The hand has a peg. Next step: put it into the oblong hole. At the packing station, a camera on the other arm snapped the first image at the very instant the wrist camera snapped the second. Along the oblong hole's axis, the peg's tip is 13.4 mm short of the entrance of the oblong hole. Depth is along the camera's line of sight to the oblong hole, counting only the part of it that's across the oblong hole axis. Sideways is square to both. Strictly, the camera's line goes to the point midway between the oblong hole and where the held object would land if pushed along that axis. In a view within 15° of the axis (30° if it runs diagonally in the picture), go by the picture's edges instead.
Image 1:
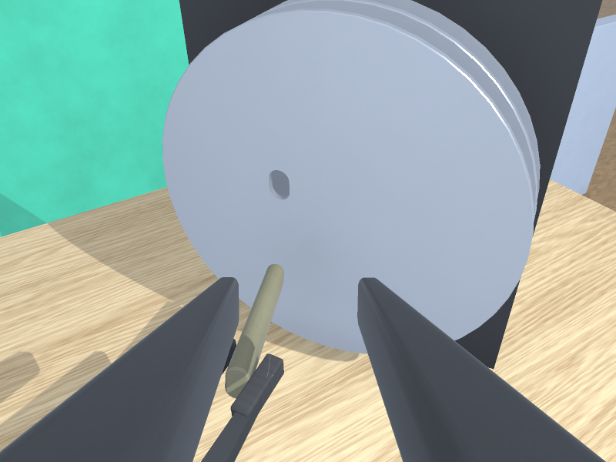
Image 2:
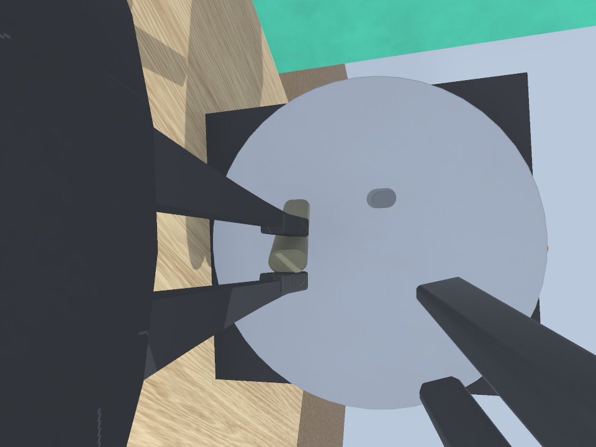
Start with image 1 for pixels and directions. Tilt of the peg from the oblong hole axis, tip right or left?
left
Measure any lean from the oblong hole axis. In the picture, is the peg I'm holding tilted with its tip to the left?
Yes
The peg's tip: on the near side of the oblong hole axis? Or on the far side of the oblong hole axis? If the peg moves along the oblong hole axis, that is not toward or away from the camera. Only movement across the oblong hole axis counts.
far side
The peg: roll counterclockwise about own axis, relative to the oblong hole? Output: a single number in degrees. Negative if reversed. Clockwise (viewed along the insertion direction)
-2
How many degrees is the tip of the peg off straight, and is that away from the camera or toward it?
20°, away from the camera
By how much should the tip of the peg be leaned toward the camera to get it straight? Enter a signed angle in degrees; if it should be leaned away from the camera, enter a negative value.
20°
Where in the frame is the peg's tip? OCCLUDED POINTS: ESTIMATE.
x=275, y=275
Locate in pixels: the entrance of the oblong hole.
x=279, y=185
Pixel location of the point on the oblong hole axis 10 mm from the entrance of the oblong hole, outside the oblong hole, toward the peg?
x=268, y=197
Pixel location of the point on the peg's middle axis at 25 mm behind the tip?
x=264, y=305
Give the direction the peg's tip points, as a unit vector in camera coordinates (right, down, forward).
[0.11, -0.39, 0.91]
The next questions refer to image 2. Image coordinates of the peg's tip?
x=297, y=207
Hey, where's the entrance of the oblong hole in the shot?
x=381, y=198
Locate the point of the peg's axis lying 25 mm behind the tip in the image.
x=294, y=221
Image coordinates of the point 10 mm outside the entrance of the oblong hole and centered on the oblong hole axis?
x=378, y=196
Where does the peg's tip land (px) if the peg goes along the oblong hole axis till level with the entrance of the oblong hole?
x=305, y=208
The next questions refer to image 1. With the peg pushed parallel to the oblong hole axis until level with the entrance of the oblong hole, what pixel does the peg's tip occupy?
x=288, y=257
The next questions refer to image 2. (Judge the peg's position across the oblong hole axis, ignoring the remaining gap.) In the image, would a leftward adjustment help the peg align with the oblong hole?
No
